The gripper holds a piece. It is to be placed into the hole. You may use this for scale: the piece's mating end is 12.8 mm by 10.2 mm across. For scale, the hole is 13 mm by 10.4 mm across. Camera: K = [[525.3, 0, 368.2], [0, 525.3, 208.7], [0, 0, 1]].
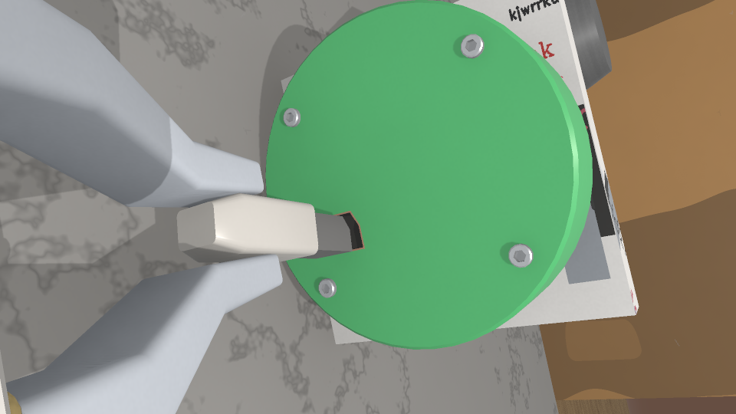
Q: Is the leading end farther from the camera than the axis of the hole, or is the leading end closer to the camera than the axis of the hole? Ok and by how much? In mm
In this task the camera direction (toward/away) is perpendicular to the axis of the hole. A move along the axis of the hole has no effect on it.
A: farther, 0.4 mm
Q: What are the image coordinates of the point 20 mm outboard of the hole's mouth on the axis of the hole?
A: (296, 241)
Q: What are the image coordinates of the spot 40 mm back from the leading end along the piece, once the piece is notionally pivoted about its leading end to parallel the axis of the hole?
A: (226, 256)
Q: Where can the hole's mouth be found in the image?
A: (340, 233)
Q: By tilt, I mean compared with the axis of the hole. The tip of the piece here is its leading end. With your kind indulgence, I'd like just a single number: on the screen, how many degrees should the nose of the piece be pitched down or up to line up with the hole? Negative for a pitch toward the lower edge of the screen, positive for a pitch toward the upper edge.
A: +8.8°
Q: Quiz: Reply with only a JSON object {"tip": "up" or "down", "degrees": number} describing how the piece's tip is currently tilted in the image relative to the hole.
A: {"tip": "down", "degrees": 8.8}
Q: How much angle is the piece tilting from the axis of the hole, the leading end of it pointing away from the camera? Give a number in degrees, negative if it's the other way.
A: -0.9
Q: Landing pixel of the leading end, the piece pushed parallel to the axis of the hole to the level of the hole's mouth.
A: (339, 235)
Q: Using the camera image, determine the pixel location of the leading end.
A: (332, 237)
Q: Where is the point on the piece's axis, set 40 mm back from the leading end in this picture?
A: (221, 228)
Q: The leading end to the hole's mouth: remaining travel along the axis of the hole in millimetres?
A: 3.8 mm
